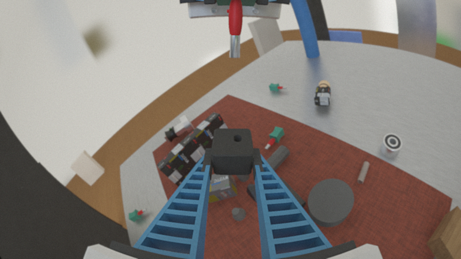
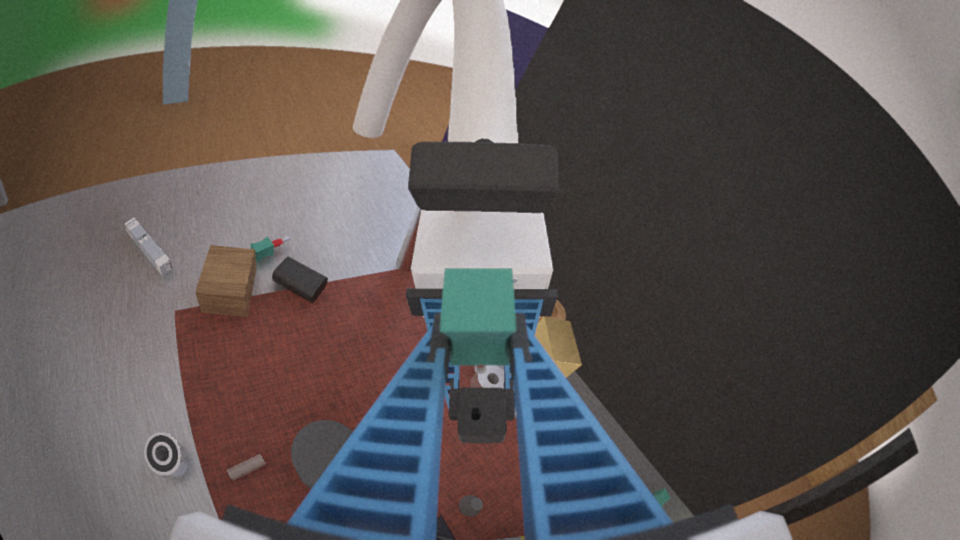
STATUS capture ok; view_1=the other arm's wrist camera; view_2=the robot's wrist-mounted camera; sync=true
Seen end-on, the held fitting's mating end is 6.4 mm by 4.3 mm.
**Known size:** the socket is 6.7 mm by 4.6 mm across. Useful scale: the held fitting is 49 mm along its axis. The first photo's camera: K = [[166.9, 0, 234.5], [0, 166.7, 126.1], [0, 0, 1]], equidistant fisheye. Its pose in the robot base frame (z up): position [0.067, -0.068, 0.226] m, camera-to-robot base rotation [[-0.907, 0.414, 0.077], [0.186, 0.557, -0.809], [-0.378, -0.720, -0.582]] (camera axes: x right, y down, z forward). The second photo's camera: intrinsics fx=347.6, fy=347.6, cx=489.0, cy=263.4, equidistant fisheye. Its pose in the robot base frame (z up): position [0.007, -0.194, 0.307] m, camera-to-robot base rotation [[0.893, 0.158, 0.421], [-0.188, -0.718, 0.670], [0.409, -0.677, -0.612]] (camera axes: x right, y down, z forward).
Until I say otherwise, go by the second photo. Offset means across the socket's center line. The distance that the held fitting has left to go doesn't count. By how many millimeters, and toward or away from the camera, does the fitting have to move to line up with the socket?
3 mm toward the camera.
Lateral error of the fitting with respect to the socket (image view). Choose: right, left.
Right
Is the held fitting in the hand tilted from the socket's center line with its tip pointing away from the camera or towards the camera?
Away
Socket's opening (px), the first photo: (237, 138)
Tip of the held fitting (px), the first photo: (234, 57)
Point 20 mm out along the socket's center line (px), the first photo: (238, 107)
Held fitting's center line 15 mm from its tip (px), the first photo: (235, 23)
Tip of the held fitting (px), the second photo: (480, 366)
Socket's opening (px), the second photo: (475, 413)
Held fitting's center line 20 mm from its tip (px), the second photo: (479, 345)
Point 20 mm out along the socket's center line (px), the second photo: (475, 399)
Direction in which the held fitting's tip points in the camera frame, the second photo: [-0.01, 0.58, 0.81]
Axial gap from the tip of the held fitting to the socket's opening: 46 mm
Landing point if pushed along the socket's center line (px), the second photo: (480, 408)
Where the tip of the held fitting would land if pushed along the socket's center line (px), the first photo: (233, 141)
